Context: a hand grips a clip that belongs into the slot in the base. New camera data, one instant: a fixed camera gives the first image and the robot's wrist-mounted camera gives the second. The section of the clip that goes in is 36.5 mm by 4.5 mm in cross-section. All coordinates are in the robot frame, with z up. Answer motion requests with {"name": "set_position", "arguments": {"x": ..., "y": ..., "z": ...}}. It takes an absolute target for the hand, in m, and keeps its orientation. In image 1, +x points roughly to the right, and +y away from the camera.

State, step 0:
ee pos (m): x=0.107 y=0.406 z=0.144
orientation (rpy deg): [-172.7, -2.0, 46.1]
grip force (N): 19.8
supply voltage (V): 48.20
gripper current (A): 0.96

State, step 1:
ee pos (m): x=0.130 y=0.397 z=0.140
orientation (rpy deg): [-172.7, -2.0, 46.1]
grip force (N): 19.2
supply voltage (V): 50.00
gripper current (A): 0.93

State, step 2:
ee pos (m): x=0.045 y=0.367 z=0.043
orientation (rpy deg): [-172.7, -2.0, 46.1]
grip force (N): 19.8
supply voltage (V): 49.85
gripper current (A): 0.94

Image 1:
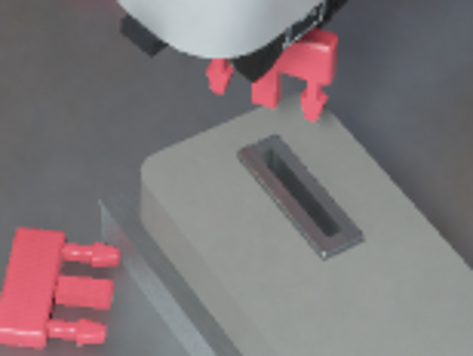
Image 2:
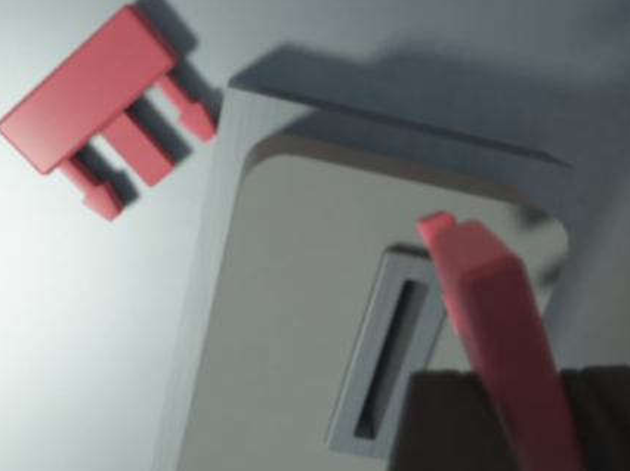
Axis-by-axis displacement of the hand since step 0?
x=-0.062 y=-0.039 z=-0.101

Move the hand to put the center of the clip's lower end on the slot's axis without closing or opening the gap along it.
{"name": "set_position", "arguments": {"x": 0.055, "y": 0.347, "z": 0.043}}

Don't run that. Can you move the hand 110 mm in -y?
{"name": "set_position", "arguments": {"x": 0.045, "y": 0.257, "z": 0.043}}
